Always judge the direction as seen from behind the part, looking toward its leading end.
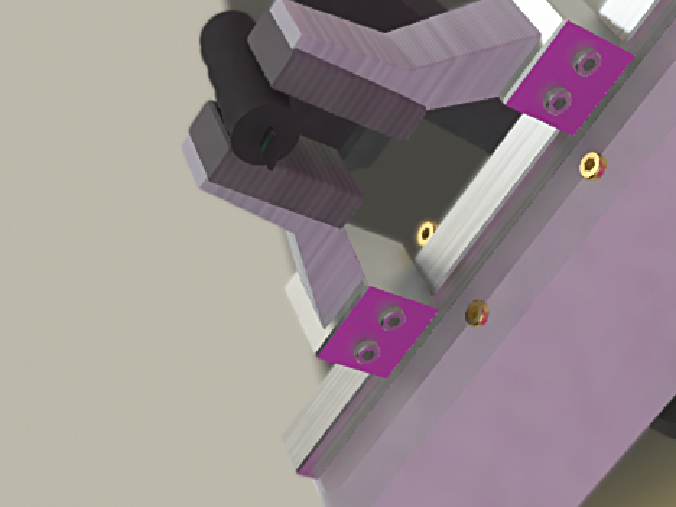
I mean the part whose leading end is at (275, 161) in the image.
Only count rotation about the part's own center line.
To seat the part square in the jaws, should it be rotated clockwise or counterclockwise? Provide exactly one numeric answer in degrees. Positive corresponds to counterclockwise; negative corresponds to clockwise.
9
